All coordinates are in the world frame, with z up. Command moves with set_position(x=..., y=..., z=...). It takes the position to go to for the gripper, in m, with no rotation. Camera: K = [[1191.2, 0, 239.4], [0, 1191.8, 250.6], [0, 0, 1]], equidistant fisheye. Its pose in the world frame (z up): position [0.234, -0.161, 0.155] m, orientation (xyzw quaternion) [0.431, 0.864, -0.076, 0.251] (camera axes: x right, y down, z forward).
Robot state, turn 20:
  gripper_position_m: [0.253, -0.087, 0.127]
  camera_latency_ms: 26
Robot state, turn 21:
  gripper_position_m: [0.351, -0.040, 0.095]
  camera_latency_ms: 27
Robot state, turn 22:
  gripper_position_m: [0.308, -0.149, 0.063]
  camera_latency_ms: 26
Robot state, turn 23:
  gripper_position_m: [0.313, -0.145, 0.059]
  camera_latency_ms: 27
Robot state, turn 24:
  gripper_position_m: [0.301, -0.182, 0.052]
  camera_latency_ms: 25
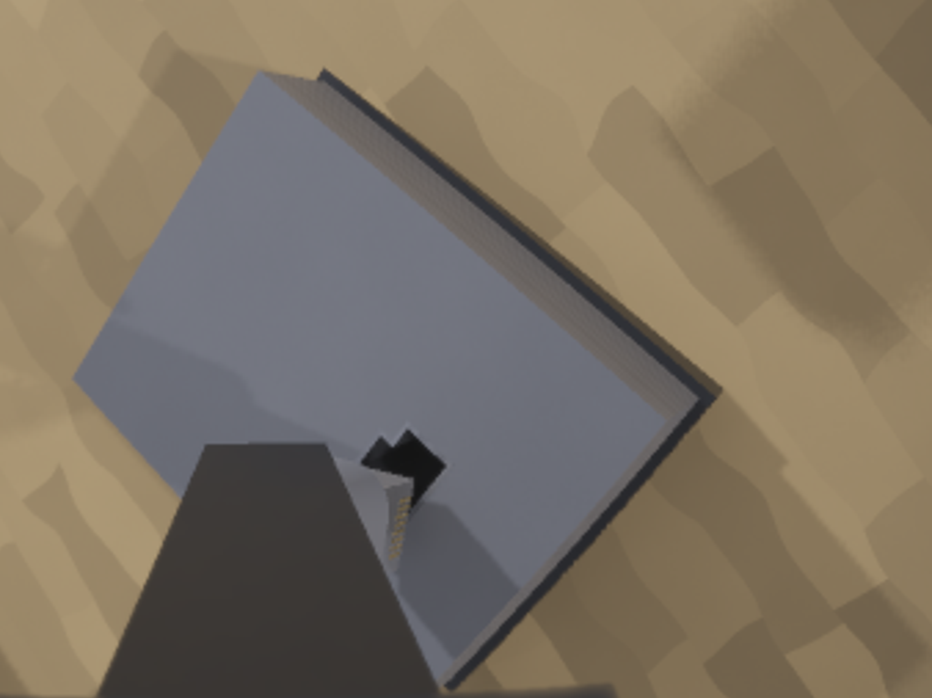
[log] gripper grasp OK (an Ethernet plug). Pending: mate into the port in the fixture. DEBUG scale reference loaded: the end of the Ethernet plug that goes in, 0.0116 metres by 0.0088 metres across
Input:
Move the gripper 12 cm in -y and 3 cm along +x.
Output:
set_position(x=0.331, y=-0.302, z=0.052)
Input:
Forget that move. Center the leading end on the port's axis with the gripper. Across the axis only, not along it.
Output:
set_position(x=0.297, y=-0.184, z=0.052)
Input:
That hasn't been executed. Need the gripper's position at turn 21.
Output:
[0.351, -0.040, 0.095]
